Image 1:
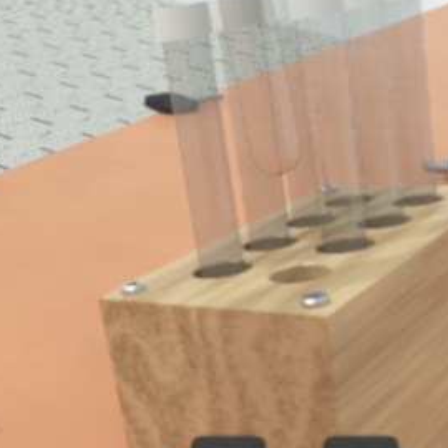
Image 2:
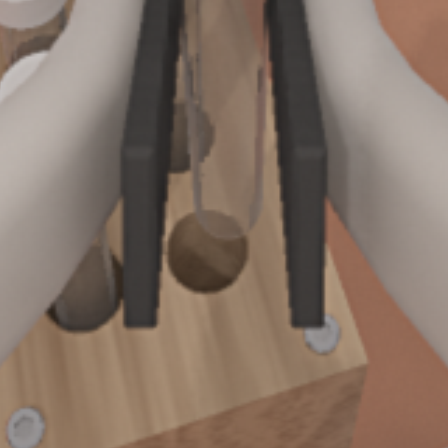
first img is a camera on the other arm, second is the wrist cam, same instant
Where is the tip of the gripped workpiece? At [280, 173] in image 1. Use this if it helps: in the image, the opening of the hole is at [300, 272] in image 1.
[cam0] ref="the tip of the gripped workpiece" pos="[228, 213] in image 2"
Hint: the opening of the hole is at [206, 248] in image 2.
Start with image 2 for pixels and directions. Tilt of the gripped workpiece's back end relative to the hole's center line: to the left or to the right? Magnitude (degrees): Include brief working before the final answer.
Leading end at [228, 213]
50 mm back along its center line: [225, 46]
If it were straight, that would be at [227, 12]
The difference has a component of 3.2 px to the left
At about 8.76 px/mm, that's 3.2 / 8.76 = 0.4 mm
Its back end leans asin(0.4 / 50) = 0° that way
Answer: 0°
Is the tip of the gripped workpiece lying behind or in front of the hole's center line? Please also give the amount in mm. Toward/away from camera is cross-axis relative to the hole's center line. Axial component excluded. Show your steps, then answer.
Image 2: leading end at [228, 213], hole at [206, 248]
Image 1: leading end at [280, 173], hole at [300, 272]
Let g be the gap along the axis, d the offset away from image 2's camera, and s the offset to the right in image 2
s ≈ 3.4 mm
In image 2 it looks 4.4 mm out along the axis: 0.4 g + 0.92 d - 0.02 s = 4.4
In image 1 it looks 19.8 mm out along the axis: 0.96 g + 0.19 d - 0.21 s = 19.8
Solving: g = 22.3 mm, d = -4.9 mm
Answer: 4.9 mm in front
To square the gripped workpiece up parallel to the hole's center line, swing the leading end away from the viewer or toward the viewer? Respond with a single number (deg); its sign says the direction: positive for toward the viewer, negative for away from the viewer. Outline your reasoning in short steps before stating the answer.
If it were straight, the gripped workpiece would be seen about 25° from end-on
It's seen about 20° from end-on
Its back end leans 25 - 20 = 5° toward the viewer, so its leading end points away from the viewer
Answer: 5
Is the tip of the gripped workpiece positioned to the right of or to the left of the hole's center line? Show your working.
Leading end at [228, 213], hole at [206, 248]
Gap along the axis ≈ 22.3 mm
Pushed straight in, it lands at [228, 279]
Its miss has a component of 21.4 px to the right
Scale that way ≈ 6.26 px/mm
Offset = 21.4 / 6.26 = 3.4 mm
Answer: right
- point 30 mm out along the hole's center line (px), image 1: [281, 129]
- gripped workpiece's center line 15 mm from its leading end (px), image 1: [265, 98]
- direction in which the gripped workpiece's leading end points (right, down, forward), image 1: [0.22, 0.91, 0.34]
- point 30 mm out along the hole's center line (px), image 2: [203, 156]
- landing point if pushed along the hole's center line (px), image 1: [295, 281]
